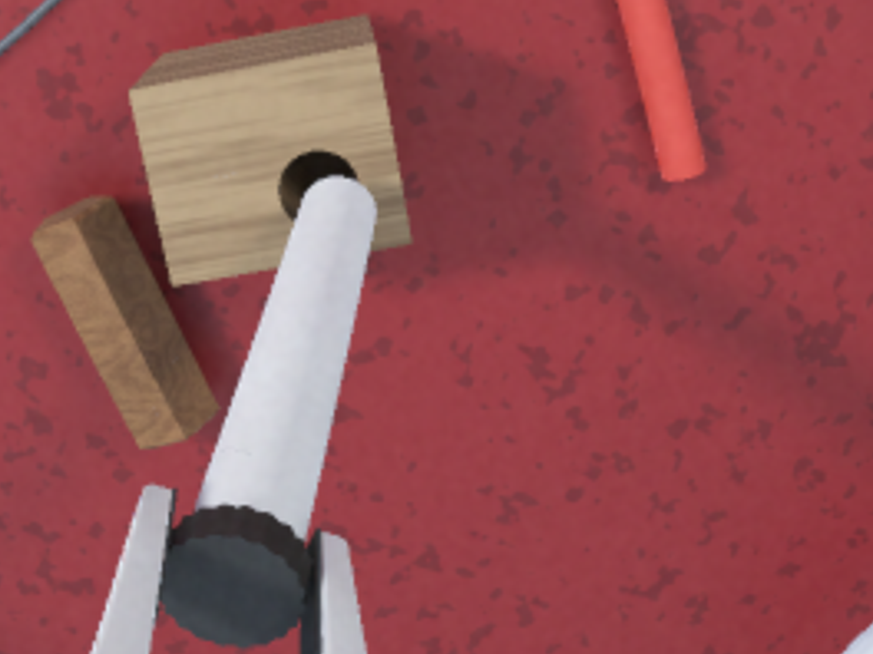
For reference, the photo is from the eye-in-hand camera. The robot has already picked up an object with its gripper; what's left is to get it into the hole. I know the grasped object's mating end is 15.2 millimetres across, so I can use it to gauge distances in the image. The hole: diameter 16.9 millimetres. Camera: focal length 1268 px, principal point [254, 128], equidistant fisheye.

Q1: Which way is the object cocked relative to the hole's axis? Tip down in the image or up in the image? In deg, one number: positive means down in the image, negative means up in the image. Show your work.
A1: Tip at [339, 209]
50 mm back along its center line: [304, 332]
If it were straight, that would be at [340, 287]
The difference has a component of 47.4 px down in the image
At about 5.69 px/mm, that's 47.4 / 5.69 = 8.3 mm
Its tail end leans asin(8.3 / 50) = 10° that way, so its tip points up in the image
=> -10

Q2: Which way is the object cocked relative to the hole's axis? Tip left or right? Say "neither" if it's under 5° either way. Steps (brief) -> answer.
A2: Tip at [339, 209]
50 mm back along its center line: [304, 332]
If it were straight, that would be at [340, 287]
The difference has a component of 35.3 px left
At about 6.06 px/mm, that's 35.3 / 6.06 = 5.8 mm
Its tail end leans asin(5.8 / 50) = 7° that way, so its tip points right
=> right

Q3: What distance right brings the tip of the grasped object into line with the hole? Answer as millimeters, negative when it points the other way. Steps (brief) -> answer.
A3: Tip at [339, 209], hole at [319, 190]
Gap along the axis ≈ 6.8 mm
Pushed straight in, it lands at [339, 201]
Its miss has a component of 20.3 px right
Scale that way ≈ 4.84 px/mm
Offset = 20.3 / 4.84 = 4.2 mm
=> -4.2
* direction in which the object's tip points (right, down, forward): [0.17, -0.35, 0.92]
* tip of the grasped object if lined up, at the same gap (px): [318, 198]
